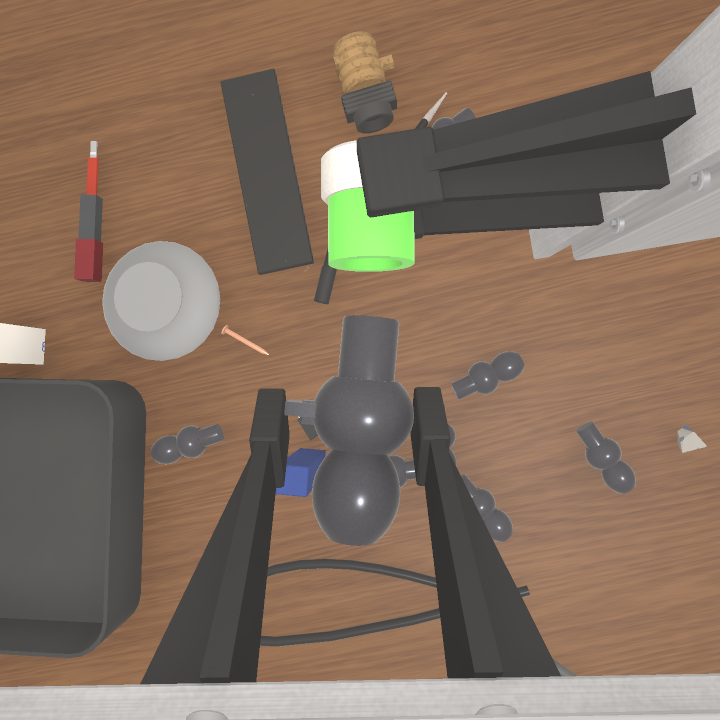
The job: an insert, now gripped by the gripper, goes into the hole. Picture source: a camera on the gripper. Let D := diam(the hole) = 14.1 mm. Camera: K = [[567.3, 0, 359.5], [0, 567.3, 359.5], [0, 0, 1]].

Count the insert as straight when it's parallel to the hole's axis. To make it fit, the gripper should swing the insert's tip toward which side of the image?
Left
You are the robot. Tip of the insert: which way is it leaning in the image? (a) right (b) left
a
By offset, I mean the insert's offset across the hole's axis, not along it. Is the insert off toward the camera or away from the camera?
toward the camera
